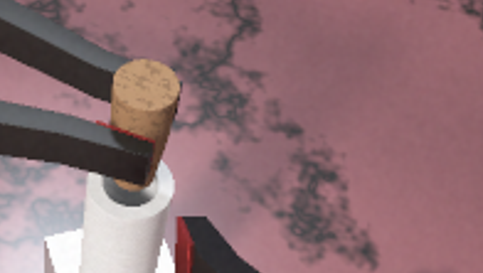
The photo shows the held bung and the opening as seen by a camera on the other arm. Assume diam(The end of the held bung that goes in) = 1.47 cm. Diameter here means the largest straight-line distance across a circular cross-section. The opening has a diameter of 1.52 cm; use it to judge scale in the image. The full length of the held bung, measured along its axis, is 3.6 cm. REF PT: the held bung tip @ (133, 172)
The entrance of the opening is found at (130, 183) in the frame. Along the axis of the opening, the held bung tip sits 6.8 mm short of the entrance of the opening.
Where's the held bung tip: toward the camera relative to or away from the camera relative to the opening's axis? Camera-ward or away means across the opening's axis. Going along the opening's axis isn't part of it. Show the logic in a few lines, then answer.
Tip at (133, 172), opening at (130, 183)
Gap along the axis ≈ 6.8 mm
Pushed straight in, it lands at (131, 187)
Its miss has a component of 4.6 px toward the camera
Scale that way ≈ 3.09 px/mm
Offset = 4.6 / 3.09 = 1.5 mm
Answer: Toward
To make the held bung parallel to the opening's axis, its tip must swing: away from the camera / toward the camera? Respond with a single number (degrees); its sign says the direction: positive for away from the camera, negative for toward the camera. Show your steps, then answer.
If it were straight, the held bung would be seen about 36° from end-on
It's seen about 36° from end-on
Its upper end leans 36 - 36 = 0°
Answer: 0
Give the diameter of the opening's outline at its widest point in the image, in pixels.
57 px
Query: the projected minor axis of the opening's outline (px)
46 px
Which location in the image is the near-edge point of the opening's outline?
(127, 206)
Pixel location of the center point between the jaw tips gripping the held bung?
(163, 133)
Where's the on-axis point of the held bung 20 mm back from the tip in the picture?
(140, 125)
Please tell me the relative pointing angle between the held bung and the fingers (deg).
90 degrees
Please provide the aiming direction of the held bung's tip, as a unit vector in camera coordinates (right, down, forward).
[-0.01, 0.53, 0.85]
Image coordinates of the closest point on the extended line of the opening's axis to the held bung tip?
(132, 168)
